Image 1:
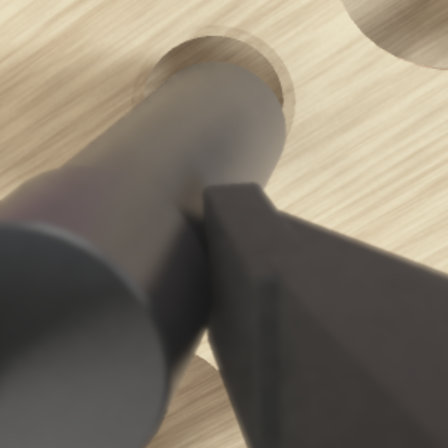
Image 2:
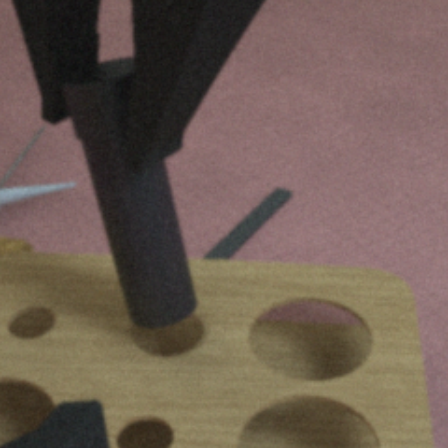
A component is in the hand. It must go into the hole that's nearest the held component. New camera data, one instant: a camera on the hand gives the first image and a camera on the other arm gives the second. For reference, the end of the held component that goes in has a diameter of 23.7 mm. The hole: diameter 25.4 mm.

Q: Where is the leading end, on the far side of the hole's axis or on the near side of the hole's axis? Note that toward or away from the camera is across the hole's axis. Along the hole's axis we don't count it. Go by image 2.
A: Near side
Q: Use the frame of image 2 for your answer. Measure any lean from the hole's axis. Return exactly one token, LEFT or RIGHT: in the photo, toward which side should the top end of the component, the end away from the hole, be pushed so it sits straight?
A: RIGHT
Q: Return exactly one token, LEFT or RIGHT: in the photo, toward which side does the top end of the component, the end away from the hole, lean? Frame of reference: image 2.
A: LEFT
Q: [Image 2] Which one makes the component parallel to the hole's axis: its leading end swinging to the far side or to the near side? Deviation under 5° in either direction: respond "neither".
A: Far side
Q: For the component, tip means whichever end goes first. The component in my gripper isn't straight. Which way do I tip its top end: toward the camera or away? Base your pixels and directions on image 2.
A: Toward the camera.
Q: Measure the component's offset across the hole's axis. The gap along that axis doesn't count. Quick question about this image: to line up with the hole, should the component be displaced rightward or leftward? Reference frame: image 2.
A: It should be displaced rightward.
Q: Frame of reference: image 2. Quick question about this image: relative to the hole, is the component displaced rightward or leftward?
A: It's displaced leftward.
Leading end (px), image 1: [215, 129]
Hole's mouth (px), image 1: [212, 105]
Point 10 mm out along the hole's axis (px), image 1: [213, 118]
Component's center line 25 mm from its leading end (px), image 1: [181, 171]
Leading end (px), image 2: [163, 308]
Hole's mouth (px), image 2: [167, 329]
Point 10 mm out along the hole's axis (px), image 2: [165, 306]
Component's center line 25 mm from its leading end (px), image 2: [146, 243]
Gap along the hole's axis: 10.7 mm
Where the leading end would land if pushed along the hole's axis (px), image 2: [165, 332]
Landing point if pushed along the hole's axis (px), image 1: [214, 114]
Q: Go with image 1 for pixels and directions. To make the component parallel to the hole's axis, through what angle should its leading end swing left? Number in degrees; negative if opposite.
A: 13
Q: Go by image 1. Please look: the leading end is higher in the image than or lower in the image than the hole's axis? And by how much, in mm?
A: 1.7 mm lower
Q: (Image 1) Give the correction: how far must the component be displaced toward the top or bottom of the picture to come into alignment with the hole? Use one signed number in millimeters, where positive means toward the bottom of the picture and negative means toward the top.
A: -1.7 mm
